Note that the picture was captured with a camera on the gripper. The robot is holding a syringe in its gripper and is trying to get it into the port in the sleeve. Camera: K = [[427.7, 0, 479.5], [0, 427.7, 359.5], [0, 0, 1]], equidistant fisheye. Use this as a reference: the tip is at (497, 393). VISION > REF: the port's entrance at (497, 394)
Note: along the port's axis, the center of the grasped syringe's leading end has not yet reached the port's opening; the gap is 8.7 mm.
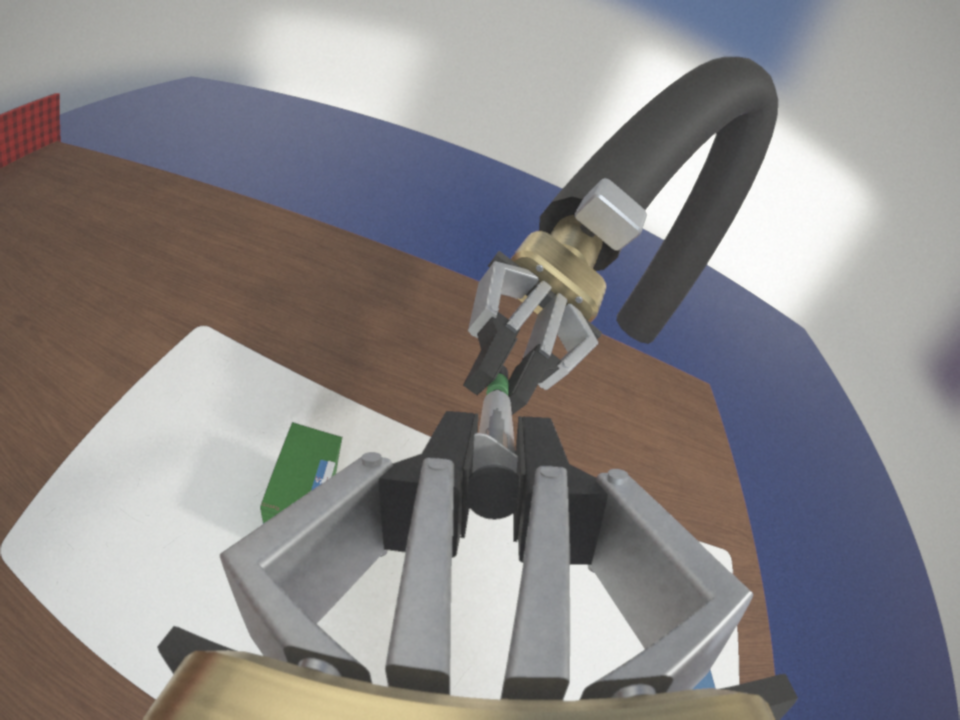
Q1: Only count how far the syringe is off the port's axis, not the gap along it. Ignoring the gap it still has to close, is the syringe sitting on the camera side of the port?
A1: Yes
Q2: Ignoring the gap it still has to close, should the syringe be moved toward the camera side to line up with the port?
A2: No
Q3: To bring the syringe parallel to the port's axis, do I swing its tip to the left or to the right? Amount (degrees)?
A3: Right, 1°
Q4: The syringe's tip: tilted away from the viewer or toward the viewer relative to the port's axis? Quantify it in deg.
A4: Away, 7°
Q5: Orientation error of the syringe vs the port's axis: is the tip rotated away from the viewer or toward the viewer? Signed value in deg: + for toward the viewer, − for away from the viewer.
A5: -7
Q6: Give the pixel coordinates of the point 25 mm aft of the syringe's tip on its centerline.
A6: (496, 405)
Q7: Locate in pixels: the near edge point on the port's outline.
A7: (497, 389)
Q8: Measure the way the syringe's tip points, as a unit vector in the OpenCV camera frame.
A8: [0.05, -0.14, 0.99]
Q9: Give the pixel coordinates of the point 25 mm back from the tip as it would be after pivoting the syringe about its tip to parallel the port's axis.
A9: (495, 411)
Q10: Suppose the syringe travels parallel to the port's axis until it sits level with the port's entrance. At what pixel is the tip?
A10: (497, 387)
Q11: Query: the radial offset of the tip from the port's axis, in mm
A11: 3.9 mm
